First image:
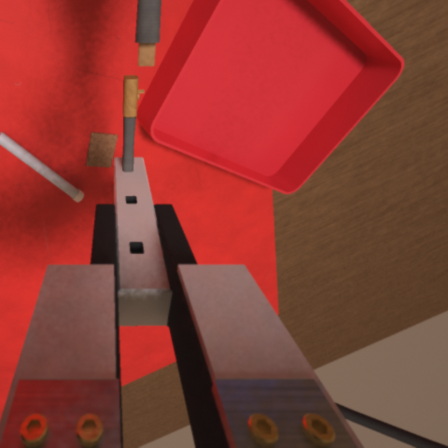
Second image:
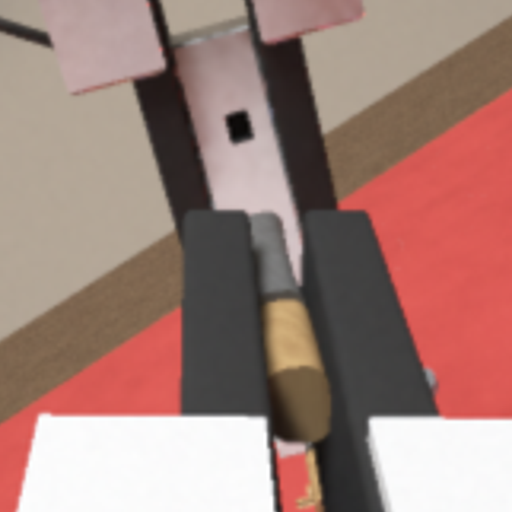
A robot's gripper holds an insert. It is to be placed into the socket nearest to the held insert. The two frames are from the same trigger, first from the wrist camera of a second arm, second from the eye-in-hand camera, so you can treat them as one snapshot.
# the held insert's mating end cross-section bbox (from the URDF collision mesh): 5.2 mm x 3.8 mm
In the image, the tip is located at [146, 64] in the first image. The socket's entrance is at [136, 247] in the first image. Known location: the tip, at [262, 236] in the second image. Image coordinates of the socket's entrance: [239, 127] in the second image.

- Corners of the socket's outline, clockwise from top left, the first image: [129, 241], [142, 241], [144, 254], [130, 254]
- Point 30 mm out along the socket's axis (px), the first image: [142, 163]
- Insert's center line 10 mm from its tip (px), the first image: [148, 14]
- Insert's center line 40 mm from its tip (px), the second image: [293, 378]
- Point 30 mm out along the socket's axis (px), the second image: [246, 167]
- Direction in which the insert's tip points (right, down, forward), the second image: [0.03, -0.33, 0.94]
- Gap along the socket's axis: 53.7 mm
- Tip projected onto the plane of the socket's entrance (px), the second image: [244, 146]
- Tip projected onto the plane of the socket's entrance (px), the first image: [135, 240]

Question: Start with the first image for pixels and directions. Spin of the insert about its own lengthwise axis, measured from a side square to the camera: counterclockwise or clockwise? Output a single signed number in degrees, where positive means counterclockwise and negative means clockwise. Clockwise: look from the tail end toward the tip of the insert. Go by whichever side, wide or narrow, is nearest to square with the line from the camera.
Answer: 0

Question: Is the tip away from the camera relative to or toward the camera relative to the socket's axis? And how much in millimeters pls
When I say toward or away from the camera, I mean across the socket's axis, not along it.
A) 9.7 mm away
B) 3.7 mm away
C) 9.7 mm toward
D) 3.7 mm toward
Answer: B

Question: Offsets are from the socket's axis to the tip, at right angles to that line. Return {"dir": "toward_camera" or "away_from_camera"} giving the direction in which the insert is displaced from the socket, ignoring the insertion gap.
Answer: {"dir": "away_from_camera"}

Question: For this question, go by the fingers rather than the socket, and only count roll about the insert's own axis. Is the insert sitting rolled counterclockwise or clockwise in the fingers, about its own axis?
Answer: Counterclockwise

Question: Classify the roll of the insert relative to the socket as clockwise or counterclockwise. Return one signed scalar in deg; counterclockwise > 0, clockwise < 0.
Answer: -7

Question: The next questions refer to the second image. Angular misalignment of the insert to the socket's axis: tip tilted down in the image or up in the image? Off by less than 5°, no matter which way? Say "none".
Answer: none

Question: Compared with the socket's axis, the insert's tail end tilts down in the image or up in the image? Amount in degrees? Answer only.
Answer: Down, 2°
